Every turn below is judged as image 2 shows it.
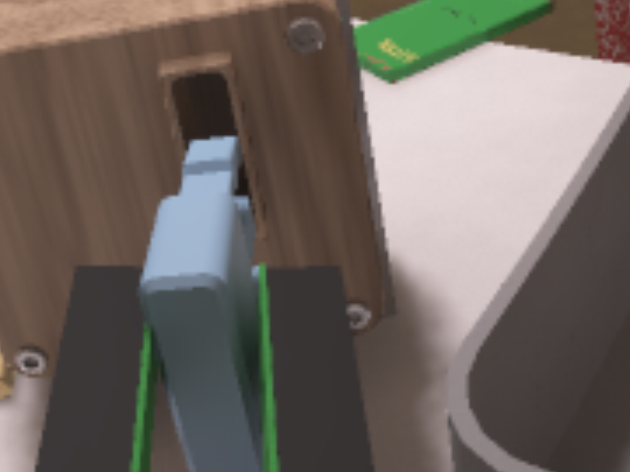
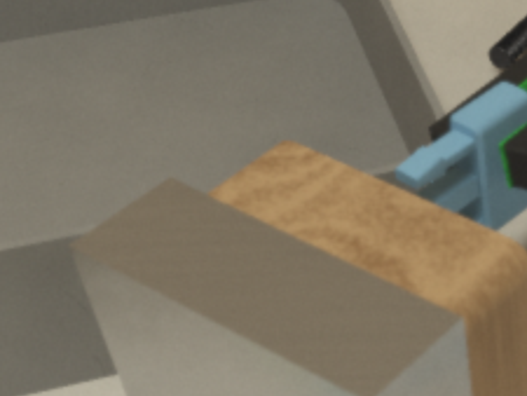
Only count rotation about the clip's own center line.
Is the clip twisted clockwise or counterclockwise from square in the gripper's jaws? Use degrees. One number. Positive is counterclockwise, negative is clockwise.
-10
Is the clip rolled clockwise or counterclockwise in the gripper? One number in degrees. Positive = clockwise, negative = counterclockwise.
10
